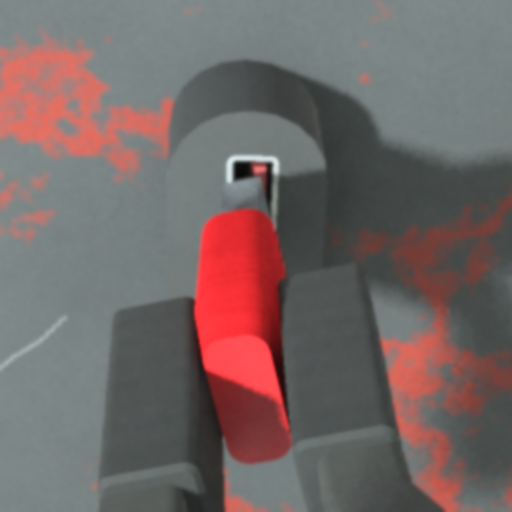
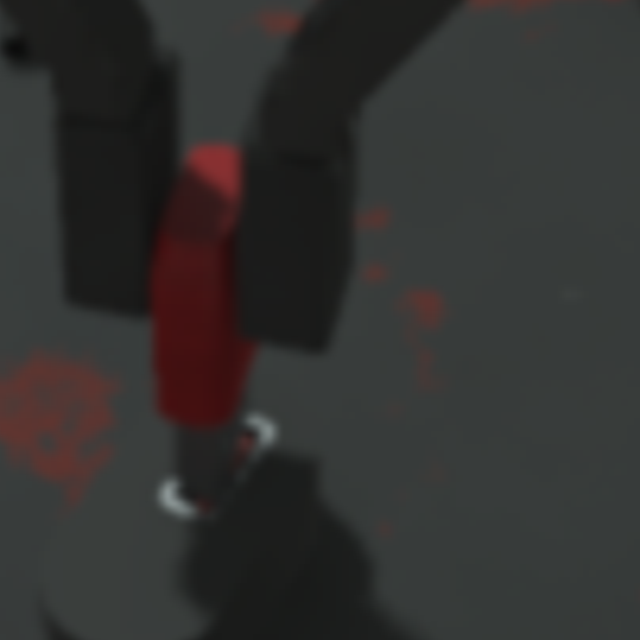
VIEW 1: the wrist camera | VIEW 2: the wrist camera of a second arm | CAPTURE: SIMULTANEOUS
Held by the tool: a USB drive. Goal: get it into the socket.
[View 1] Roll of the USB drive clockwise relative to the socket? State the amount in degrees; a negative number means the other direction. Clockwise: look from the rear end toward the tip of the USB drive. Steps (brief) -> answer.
Across its tip, its midline runs from (232, 229) to (271, 222)
Matched to the socket, that would run from (232, 225) to (271, 226)
So it's rolled about 14° counterclockwise
So: -14
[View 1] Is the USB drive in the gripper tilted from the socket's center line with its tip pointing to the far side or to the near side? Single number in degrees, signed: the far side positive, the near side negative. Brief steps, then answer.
If it were straight, the USB drive would be seen about 33° from end-on
It's seen about 28° from end-on
Its rear end leans 33 - 28 = 5° to the near side, so its tip points to the far side
So: 5
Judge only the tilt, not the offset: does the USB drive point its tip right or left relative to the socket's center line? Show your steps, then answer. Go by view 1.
Tip at (252, 225)
30 mm back along its center line: (248, 377)
If it were straight, that would be at (263, 399)
The difference has a component of 13.8 px left
At about 10.63 px/mm, that's 13.8 / 10.63 = 1.3 mm
Its rear end leans asin(1.3 / 30) = 2° that way, so its tip points right
So: right
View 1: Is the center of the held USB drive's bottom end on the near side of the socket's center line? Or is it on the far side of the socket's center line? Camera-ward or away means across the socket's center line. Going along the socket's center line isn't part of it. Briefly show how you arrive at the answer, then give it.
View 1: tip at (252, 225), socket at (251, 206)
View 2: tip at (213, 455), socket at (218, 463)
Let g be the gap along the axis, d the offset away from view 1's camera, and s the offset to the right in view 1
s ≈ -0.1 mm
In view 1 it looks 2.2 mm out along the axis: 0.53 g + 0.85 d = 2.2
In view 2 it looks 0.8 mm out along the axis: 0.62 g - 0.72 d - 0.32 s = 0.8
Solving: g = 2.5 mm, d = 1.1 mm
So: far side
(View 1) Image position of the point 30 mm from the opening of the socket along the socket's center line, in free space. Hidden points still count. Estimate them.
(262, 373)
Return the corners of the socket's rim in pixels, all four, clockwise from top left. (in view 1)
(232, 160), (274, 160), (269, 251), (229, 250)
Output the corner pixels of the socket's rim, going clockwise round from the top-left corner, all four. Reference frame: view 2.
(226, 412), (268, 430), (208, 517), (166, 498)
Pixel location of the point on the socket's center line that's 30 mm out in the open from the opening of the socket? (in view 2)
(216, 256)
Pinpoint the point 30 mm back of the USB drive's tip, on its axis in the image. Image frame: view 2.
(208, 223)
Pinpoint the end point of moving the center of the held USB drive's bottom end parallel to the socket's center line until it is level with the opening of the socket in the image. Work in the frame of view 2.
(213, 471)
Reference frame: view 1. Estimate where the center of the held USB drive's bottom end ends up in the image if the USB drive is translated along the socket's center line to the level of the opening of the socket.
(251, 214)
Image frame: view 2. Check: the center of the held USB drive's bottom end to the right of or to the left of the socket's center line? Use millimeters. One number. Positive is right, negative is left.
-0.5
